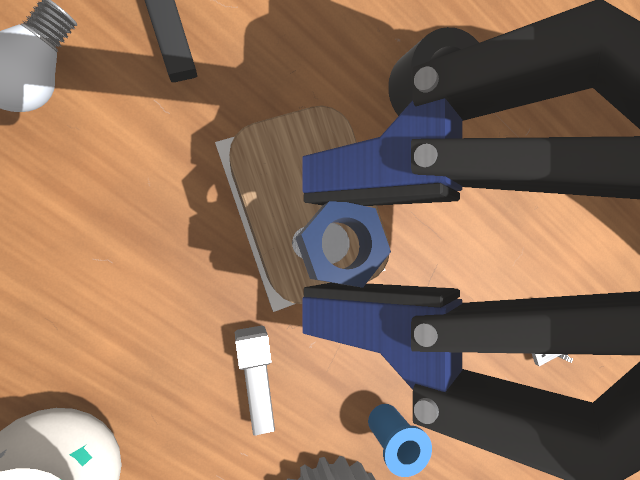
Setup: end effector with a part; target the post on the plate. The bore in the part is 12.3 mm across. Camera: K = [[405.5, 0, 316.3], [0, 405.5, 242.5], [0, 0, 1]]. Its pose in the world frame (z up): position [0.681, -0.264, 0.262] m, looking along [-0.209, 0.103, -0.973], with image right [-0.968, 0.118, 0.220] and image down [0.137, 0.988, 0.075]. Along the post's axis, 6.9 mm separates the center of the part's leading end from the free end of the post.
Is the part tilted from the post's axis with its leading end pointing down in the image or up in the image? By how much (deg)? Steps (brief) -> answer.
Leading end at (336, 245)
10 mm back along its center line: (347, 243)
If it were straight, that would be at (347, 246)
The difference has a component of 2.9 px up in the image
At about 4.23 px/mm, that's 2.9 / 4.23 = 0.7 mm
Its rear end leans asin(0.7 / 10) = 4° that way, so its leading end points down in the image
So: down, 4°
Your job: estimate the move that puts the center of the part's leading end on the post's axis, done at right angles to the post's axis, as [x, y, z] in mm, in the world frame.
[0.2, -0.8, -0.1]
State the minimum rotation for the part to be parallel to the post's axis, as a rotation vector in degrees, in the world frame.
[-4, 1, 0]
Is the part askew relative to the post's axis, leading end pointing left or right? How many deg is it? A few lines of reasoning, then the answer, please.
Leading end at (336, 245)
10 mm back along its center line: (347, 243)
If it were straight, that would be at (347, 246)
The difference has a component of 0.0 px right
At about 4.09 px/mm, that's 0.0 / 4.09 = 0.0 mm
Its rear end leans asin(0.0 / 10) = 0° that way
So: 0°
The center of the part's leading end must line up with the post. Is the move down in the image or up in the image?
up
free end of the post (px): (329, 243)
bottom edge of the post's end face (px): (329, 263)
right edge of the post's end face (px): (349, 243)
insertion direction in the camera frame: [-0.20, 0.00, 0.98]
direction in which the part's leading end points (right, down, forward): [-0.20, 0.07, 0.98]
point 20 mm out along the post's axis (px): (349, 243)
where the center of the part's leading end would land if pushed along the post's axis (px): (330, 245)
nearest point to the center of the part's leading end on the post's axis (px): (335, 243)
